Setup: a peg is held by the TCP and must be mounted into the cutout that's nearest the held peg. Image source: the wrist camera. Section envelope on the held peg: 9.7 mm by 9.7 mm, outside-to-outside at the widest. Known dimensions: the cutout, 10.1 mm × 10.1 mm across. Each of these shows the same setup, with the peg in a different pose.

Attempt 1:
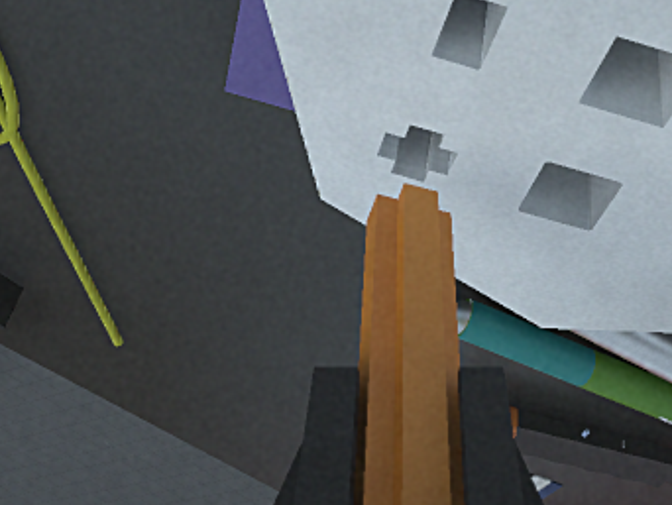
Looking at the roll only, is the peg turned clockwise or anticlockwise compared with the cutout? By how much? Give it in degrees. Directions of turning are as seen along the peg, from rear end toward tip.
clockwise, 2°
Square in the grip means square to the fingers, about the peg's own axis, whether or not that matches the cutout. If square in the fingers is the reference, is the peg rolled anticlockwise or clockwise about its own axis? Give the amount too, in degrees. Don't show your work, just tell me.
clockwise, 18°
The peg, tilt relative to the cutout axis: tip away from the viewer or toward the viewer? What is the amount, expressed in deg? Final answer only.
away, 13°
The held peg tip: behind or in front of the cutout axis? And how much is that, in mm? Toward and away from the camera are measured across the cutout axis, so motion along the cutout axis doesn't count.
in front, 1.6 mm
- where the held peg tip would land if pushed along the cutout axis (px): (420, 146)

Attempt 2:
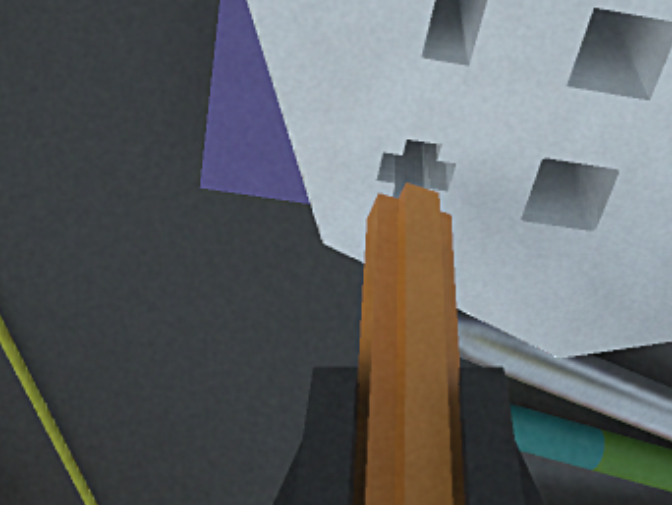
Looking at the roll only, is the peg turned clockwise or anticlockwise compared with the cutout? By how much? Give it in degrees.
clockwise, 9°
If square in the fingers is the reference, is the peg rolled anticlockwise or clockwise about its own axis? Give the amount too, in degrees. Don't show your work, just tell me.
clockwise, 20°
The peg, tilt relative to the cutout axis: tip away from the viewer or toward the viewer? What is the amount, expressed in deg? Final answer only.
0°
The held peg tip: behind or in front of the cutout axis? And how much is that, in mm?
in front, 1.7 mm
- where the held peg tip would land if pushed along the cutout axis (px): (406, 162)

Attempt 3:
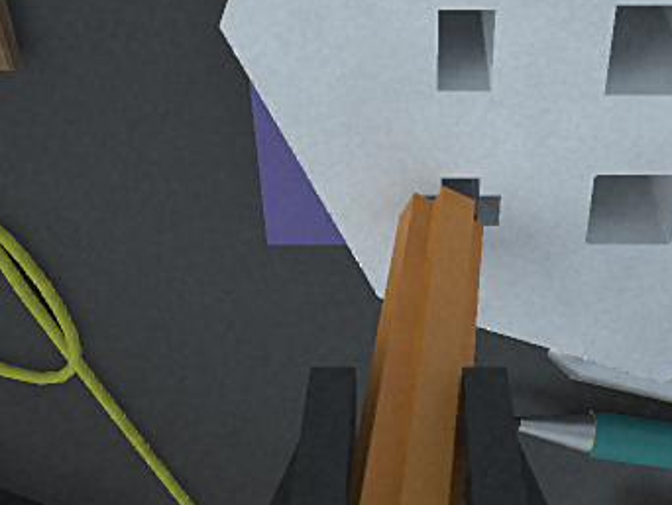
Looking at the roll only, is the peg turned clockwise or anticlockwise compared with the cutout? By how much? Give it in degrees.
clockwise, 26°
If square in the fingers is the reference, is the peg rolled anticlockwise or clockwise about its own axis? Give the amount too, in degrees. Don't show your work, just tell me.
clockwise, 26°
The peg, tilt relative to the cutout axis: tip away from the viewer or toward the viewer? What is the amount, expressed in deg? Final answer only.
away, 1°
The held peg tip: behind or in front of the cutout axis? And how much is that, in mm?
behind, 0.8 mm
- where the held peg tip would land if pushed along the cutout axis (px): (441, 216)

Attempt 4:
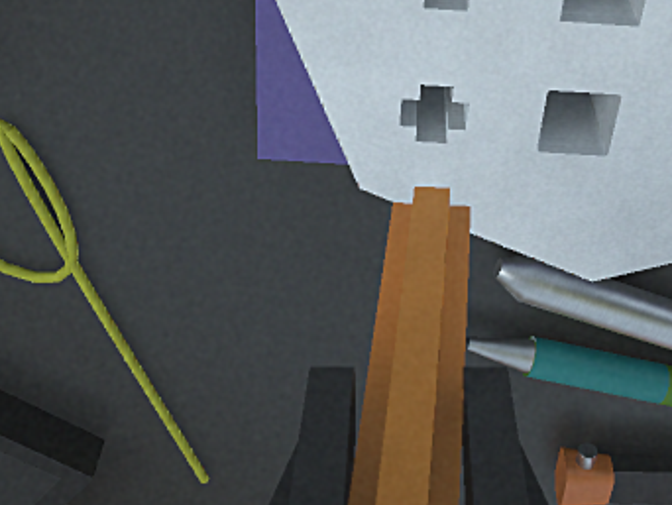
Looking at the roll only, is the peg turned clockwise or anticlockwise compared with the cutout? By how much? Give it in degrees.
anticlockwise, 4°
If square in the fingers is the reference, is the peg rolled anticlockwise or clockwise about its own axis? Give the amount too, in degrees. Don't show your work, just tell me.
0°
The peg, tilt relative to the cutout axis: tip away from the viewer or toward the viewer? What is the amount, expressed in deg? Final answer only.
away, 1°
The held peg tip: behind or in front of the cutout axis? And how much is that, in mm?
in front, 2.5 mm
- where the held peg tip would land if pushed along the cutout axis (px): (428, 100)
